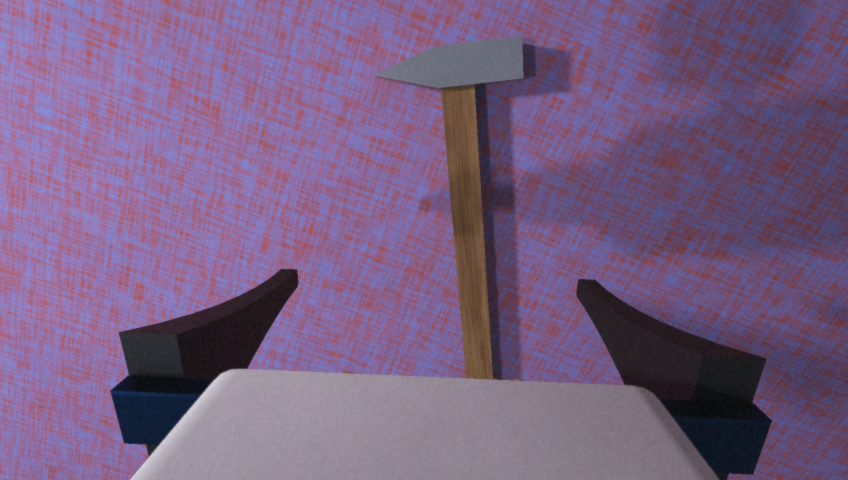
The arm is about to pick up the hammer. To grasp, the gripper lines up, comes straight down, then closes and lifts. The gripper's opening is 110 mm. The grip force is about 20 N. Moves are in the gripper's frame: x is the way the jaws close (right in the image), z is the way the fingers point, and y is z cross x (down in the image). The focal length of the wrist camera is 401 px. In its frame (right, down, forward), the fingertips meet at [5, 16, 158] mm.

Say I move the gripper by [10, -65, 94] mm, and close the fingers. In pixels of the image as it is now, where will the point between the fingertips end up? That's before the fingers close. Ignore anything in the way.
[458, 109]

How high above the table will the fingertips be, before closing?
6 mm

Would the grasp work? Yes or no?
Yes
